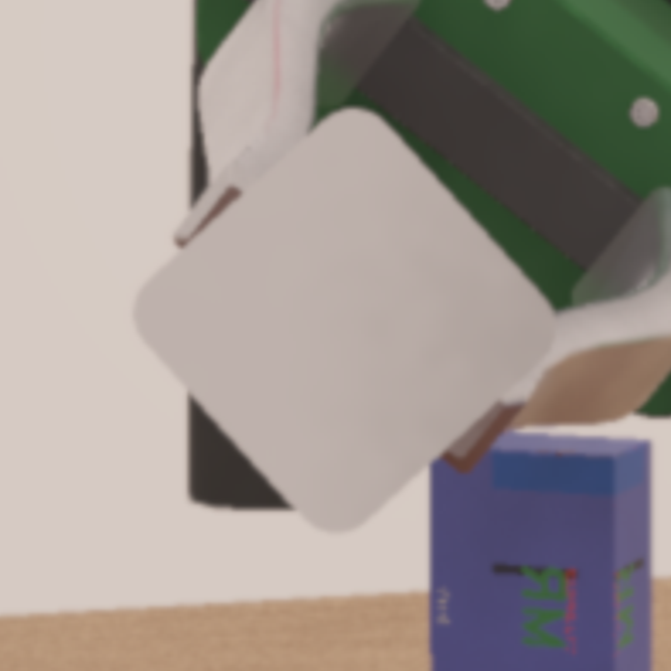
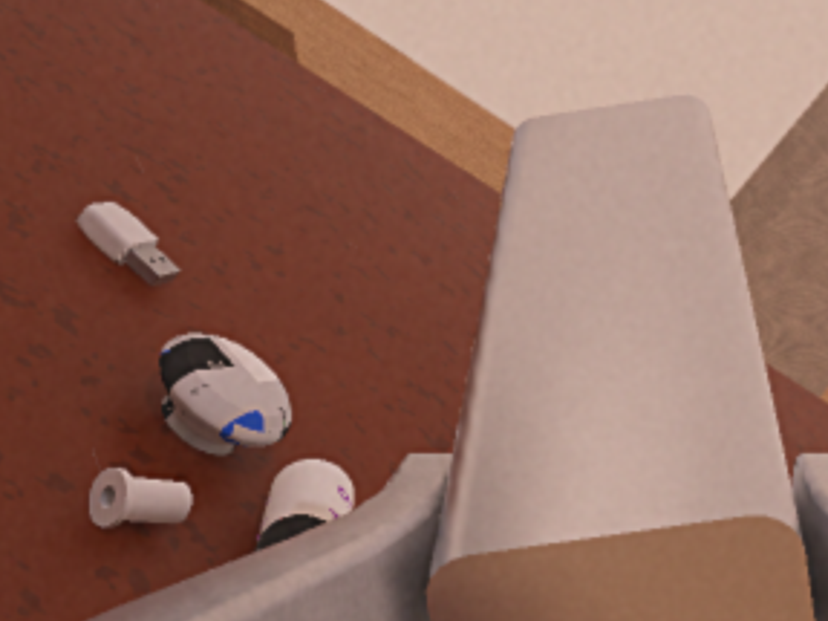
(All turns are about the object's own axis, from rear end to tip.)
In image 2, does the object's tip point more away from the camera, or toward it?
away

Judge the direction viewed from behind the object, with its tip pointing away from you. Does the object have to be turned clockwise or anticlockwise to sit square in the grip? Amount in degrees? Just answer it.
9° clockwise
